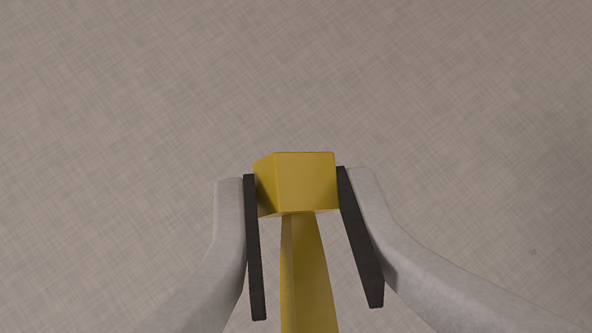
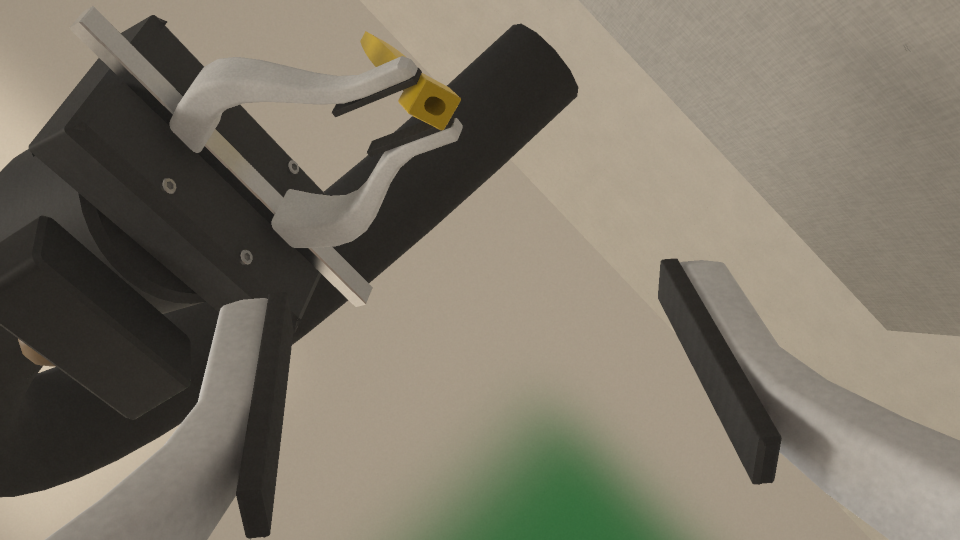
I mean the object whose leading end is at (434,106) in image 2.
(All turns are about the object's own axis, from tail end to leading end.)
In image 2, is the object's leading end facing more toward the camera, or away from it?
toward
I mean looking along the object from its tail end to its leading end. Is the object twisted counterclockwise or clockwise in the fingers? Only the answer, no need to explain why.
clockwise
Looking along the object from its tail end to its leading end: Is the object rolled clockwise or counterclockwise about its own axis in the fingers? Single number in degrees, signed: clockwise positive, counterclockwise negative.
22
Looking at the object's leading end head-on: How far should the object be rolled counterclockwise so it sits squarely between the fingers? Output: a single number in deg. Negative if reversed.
-22
